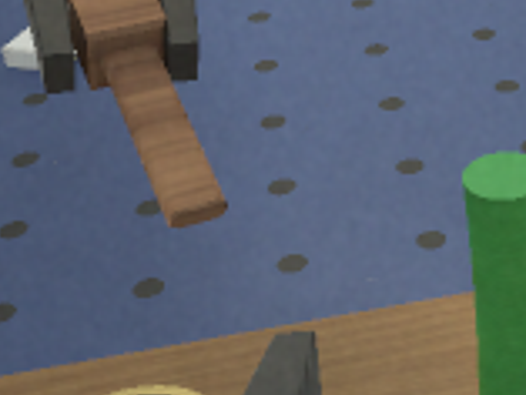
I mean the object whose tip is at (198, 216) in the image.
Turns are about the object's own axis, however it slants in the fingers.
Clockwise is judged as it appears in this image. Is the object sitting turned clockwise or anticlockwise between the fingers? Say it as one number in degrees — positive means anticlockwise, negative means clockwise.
1
